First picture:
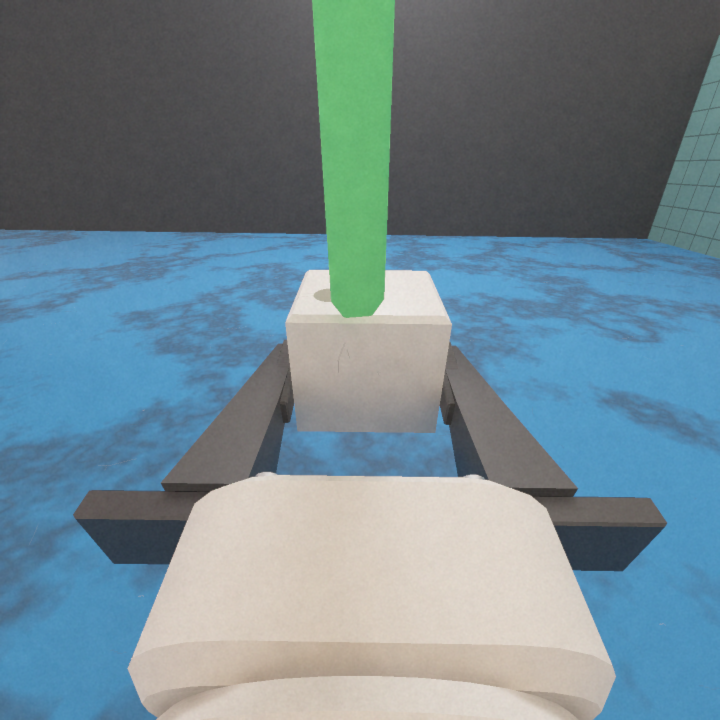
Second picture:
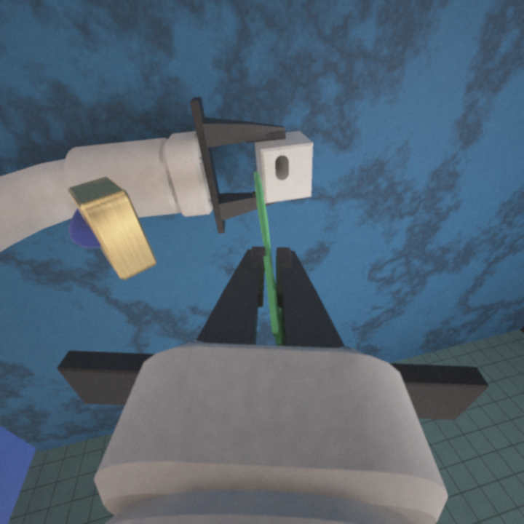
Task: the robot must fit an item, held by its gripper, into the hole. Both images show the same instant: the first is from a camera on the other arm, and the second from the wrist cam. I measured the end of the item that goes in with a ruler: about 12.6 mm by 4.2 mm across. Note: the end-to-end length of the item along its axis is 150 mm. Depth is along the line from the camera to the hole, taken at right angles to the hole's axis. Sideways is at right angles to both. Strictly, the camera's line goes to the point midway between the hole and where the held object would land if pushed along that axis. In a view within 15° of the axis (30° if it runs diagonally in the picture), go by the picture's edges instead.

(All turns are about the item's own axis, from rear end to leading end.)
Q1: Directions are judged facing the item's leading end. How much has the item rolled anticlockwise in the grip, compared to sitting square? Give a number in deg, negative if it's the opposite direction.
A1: -14

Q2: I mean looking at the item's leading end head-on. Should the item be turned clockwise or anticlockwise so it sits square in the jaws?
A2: anticlockwise
